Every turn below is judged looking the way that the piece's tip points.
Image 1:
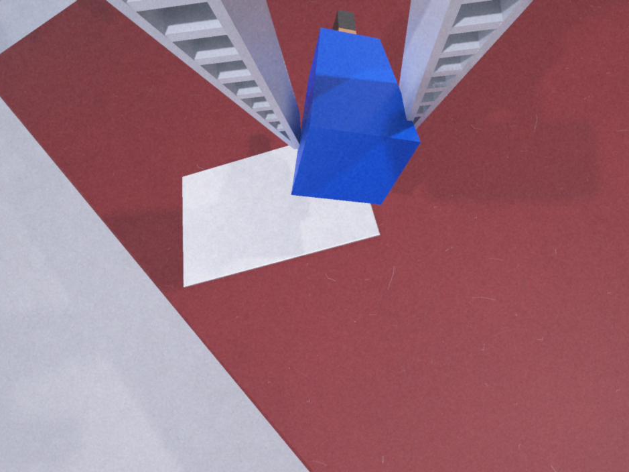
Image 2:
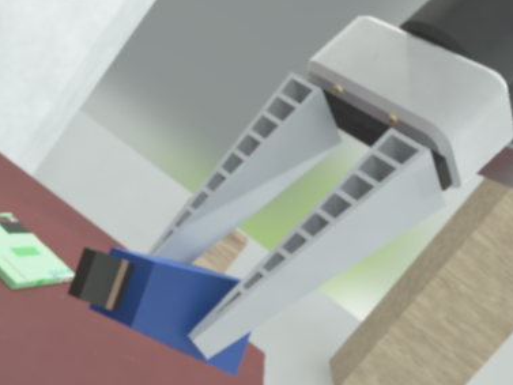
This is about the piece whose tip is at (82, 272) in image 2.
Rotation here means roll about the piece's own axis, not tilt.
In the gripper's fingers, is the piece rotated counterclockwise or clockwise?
clockwise
